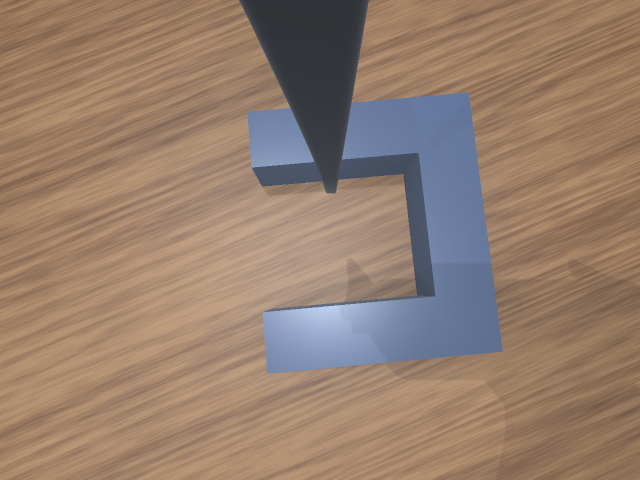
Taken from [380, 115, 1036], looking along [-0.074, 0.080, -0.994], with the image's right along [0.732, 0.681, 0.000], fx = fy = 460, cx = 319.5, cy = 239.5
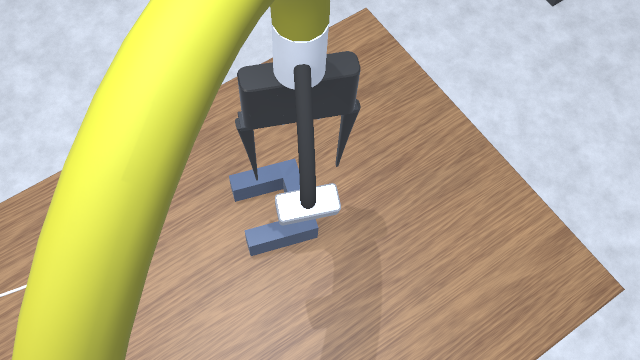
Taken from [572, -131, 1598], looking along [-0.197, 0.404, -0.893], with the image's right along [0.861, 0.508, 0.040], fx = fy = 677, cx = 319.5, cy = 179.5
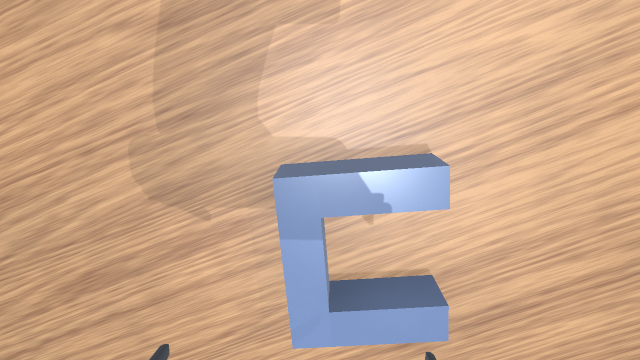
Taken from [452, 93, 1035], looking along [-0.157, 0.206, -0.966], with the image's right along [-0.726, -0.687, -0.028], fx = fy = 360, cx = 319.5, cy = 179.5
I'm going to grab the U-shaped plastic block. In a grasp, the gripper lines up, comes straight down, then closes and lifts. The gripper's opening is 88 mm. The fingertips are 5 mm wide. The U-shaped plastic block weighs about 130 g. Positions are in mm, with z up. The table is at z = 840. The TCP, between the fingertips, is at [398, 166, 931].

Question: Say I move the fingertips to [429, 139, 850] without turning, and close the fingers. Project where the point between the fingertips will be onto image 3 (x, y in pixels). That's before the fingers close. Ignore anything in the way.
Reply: [301, 178]

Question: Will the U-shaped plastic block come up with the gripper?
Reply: No

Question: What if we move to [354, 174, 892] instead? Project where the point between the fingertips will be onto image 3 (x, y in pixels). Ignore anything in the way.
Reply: [360, 359]

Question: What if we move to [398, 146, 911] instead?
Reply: [336, 284]

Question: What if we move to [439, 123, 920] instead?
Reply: [297, 178]

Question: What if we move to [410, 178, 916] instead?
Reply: [256, 325]

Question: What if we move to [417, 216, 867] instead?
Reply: [218, 302]
